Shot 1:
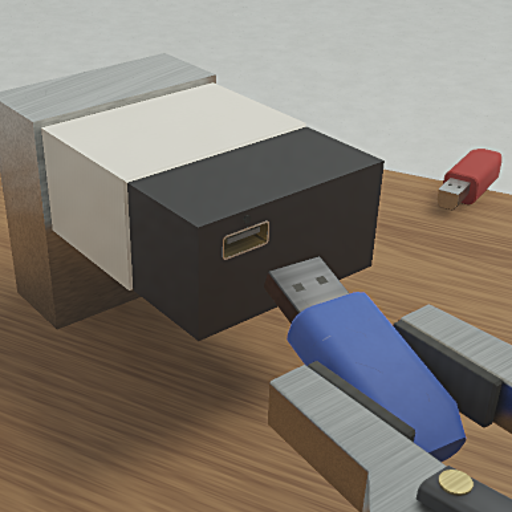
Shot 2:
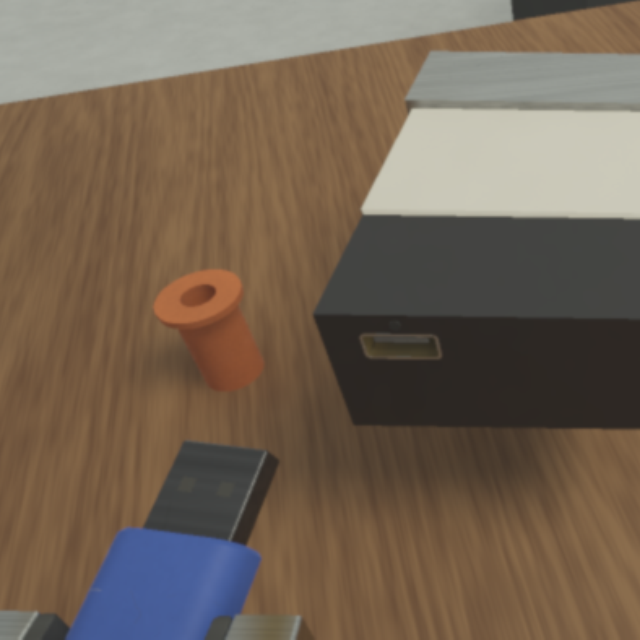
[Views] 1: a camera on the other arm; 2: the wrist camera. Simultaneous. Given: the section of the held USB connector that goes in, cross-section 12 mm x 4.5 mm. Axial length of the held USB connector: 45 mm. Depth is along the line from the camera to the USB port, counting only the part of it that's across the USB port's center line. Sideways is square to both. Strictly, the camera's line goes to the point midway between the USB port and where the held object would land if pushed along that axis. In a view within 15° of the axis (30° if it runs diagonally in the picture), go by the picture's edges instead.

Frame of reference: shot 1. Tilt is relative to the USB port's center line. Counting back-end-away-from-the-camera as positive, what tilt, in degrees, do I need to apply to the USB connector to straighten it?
-7 degrees
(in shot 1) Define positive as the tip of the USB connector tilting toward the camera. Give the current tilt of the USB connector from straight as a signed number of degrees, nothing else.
7
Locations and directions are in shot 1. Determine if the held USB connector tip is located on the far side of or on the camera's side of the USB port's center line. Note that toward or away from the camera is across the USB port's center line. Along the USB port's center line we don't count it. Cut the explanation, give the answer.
Camera's side
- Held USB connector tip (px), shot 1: [291, 271]
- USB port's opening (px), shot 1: [246, 240]
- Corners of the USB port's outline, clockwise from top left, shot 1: [224, 238], [268, 221], [267, 242], [223, 258]
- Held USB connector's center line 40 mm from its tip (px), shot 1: [417, 434]
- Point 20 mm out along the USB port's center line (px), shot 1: [305, 276]
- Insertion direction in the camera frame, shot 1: [-0.58, -0.45, 0.68]
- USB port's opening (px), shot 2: [401, 346]
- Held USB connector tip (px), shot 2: [233, 449]
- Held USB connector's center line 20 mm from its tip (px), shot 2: [163, 609]
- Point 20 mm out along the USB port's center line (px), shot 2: [367, 440]
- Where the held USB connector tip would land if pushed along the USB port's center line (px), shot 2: [309, 301]
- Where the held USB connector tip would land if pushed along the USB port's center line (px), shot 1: [199, 214]
